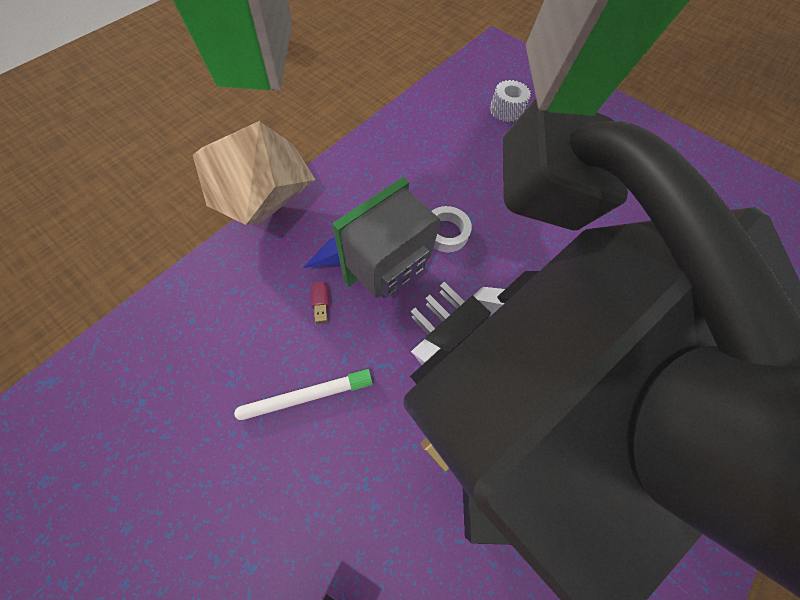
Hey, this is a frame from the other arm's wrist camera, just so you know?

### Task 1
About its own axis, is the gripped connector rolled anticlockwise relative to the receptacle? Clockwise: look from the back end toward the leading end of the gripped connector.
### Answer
Yes

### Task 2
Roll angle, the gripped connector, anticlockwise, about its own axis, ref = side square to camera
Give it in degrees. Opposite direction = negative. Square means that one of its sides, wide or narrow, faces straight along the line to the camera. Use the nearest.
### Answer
-12

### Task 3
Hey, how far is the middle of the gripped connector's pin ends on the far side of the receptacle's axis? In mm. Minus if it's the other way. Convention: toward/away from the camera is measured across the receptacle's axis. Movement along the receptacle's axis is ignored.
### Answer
3.4

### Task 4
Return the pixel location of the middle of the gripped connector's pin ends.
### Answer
(427, 300)

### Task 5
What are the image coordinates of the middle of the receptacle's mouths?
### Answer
(407, 275)

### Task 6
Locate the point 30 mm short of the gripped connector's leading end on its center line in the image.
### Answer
(462, 335)

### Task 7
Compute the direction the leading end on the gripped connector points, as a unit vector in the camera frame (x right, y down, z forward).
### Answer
[-0.65, -0.69, 0.31]

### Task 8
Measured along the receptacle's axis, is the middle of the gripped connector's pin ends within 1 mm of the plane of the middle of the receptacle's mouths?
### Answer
No

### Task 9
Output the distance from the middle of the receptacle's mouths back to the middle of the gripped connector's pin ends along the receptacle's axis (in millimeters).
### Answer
19.9 mm

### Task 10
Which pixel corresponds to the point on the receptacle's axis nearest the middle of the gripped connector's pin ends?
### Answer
(429, 297)

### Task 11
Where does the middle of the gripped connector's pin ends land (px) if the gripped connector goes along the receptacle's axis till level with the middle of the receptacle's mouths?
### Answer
(406, 278)
